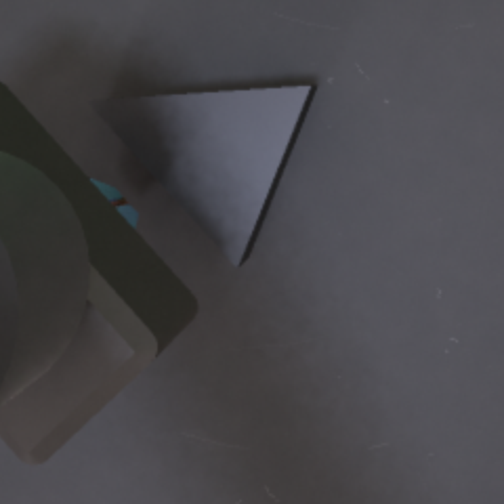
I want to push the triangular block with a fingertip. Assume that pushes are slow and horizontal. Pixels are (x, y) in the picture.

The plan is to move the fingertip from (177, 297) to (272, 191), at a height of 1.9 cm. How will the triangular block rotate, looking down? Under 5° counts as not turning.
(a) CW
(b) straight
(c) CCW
c
